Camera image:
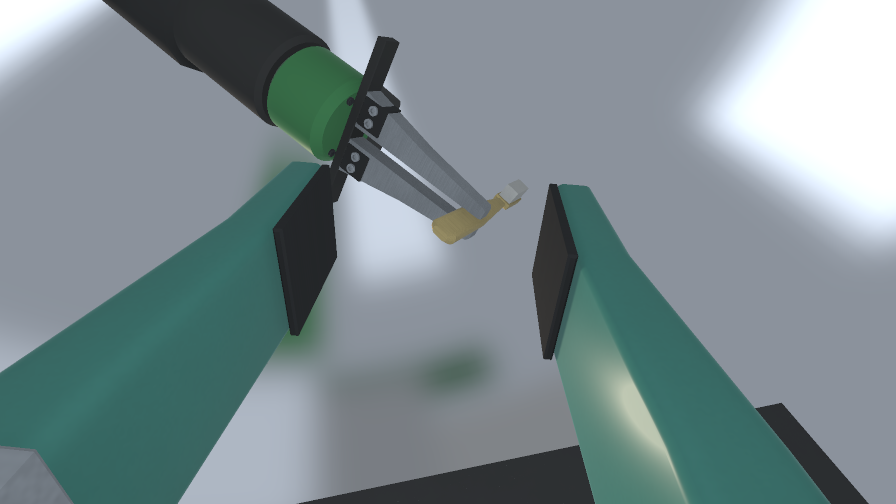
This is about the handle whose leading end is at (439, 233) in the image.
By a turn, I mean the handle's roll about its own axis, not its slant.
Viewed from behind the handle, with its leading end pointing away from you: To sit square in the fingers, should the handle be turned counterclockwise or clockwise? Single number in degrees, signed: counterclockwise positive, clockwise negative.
-8
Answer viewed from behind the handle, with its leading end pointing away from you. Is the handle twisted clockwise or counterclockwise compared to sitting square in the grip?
counterclockwise
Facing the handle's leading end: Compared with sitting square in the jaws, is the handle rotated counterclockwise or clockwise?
clockwise
